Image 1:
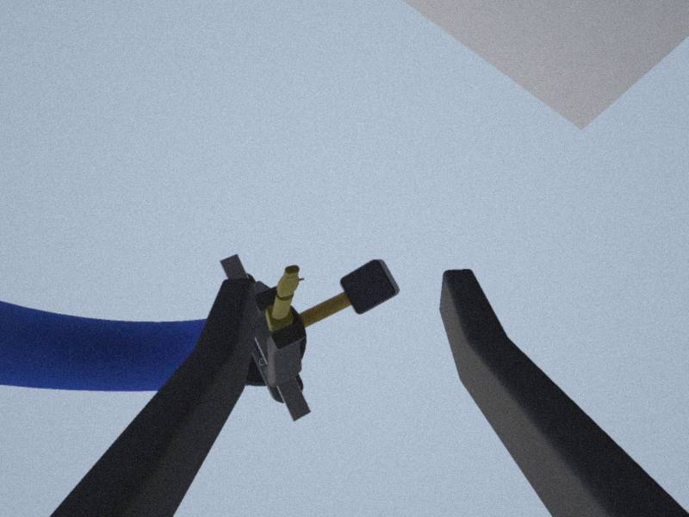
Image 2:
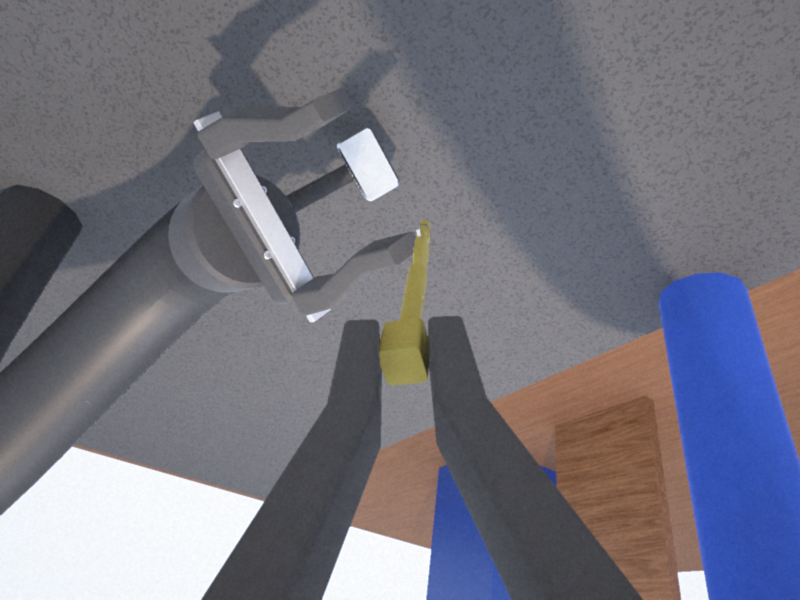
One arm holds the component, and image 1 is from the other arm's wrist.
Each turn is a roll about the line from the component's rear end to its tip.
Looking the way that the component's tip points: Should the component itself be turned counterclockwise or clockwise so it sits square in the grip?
Clockwise

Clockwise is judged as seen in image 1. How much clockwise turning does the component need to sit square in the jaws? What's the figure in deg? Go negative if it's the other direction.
-11.9
